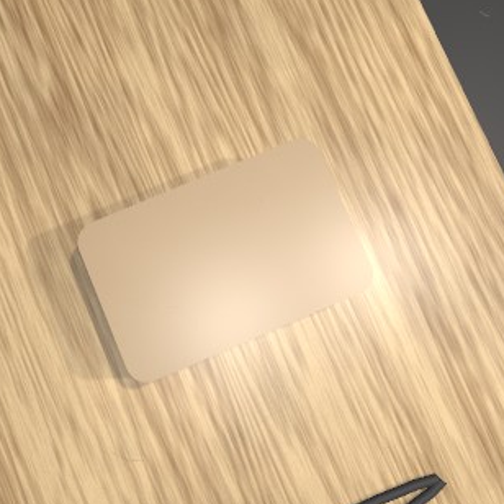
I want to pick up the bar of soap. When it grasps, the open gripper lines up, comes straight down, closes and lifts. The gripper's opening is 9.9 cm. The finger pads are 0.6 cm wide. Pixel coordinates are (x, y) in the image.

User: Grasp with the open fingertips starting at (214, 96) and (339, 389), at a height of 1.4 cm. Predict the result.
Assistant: It's held firmly, and lifts cleanly.
